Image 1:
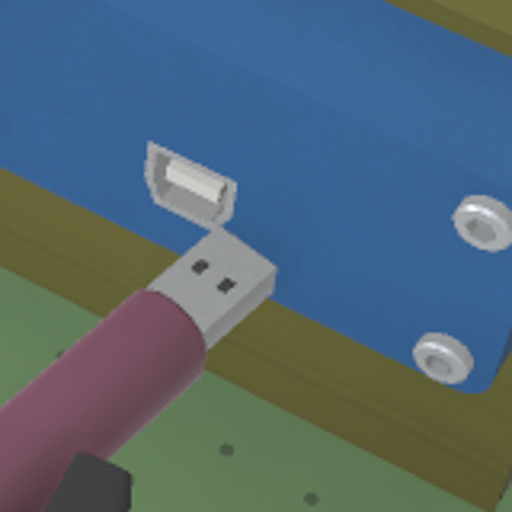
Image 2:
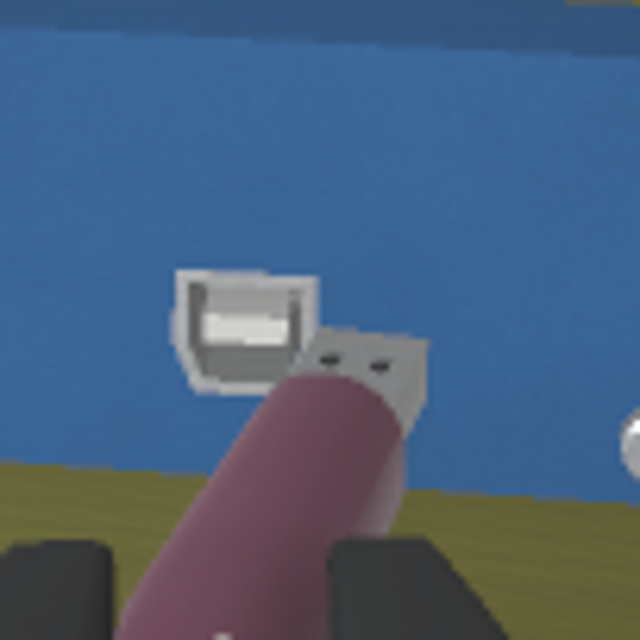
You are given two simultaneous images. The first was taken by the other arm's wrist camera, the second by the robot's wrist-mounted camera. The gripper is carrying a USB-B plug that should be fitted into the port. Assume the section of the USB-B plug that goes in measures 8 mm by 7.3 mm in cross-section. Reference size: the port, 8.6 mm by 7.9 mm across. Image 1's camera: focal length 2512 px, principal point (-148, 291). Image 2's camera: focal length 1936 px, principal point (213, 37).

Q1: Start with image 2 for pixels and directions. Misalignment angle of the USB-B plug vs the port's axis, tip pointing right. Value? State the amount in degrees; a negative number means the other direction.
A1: 12.8
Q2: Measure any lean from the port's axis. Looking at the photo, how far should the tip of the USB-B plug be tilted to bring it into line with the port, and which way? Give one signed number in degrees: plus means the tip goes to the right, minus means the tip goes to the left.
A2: -12.8°
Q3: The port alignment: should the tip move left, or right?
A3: left
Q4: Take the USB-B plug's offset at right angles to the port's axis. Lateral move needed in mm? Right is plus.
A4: -10 mm
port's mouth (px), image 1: (188, 190)
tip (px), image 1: (245, 265)
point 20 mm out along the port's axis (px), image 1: (96, 319)
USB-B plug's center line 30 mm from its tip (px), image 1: (52, 436)
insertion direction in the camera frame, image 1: [0.54, -0.70, 0.47]
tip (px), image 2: (373, 378)
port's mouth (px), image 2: (244, 334)
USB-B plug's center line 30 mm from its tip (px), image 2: (253, 589)
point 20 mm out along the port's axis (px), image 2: (220, 462)
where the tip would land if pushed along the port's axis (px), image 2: (374, 346)
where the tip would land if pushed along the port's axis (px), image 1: (269, 230)
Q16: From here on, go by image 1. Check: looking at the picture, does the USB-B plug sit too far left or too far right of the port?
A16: Too far right
